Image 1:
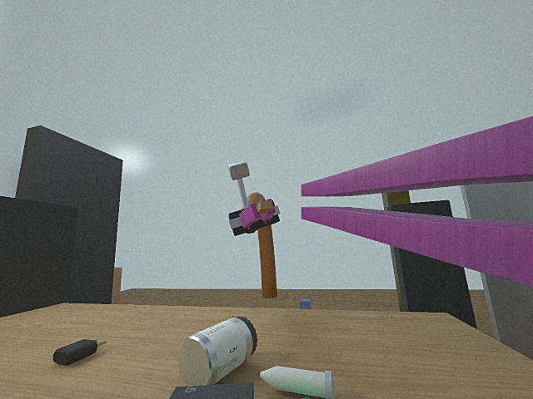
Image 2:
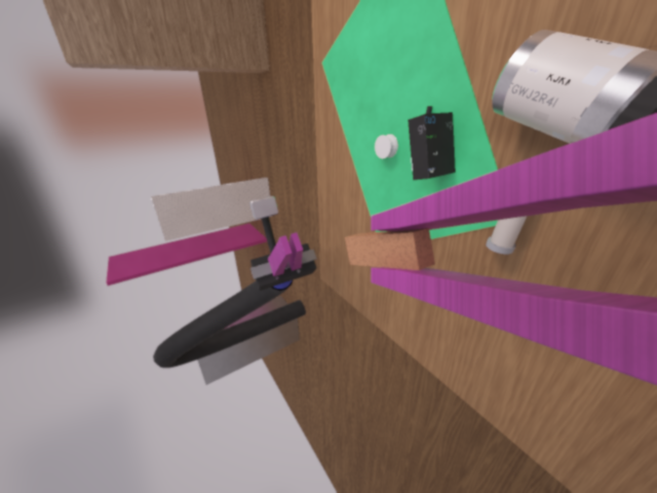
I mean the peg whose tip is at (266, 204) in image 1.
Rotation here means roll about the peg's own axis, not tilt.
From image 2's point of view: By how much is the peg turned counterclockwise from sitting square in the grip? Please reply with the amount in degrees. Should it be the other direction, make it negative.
+13.4
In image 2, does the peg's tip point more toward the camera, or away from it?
away
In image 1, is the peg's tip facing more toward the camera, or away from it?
toward
